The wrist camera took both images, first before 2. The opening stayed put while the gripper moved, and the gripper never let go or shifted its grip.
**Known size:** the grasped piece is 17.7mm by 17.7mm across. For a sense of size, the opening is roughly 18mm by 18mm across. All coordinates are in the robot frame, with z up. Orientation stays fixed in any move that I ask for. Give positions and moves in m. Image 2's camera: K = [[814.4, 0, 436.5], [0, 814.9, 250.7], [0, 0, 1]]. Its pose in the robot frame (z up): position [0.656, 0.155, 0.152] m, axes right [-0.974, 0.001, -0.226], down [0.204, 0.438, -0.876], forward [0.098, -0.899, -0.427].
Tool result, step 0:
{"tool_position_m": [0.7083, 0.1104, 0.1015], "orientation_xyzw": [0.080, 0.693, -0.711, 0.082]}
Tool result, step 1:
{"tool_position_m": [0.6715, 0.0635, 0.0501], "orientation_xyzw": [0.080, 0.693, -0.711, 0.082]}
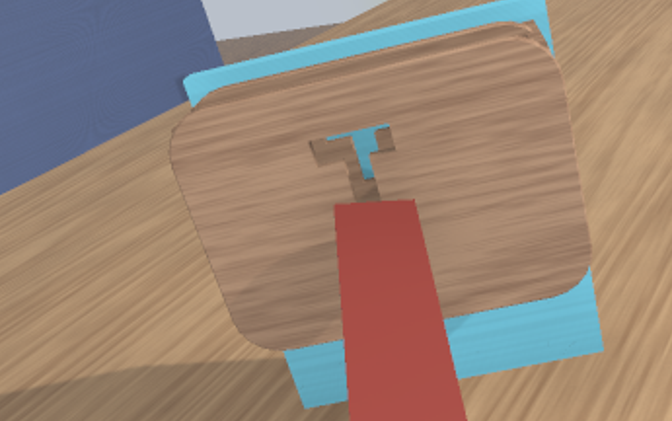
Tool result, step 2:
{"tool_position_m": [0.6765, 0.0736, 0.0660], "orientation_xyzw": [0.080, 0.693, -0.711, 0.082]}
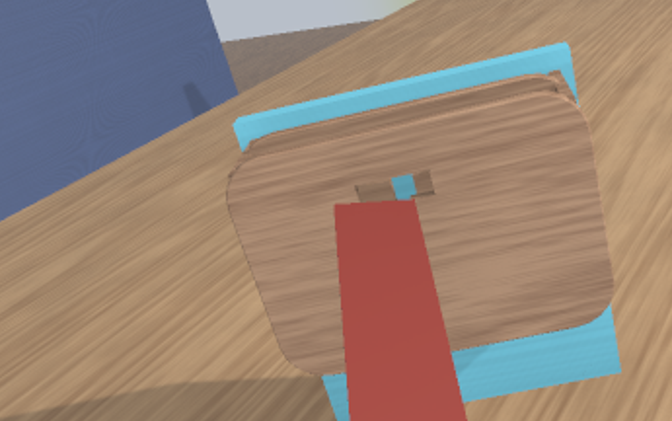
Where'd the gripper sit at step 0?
[0.7083, 0.1104, 0.1015]
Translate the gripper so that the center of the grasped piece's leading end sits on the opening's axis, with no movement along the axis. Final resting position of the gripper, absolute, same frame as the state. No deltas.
[0.6712, 0.0736, 0.0648]
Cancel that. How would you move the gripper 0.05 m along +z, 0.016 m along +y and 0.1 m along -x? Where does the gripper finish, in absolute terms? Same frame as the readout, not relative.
[0.5765, 0.0896, 0.1160]
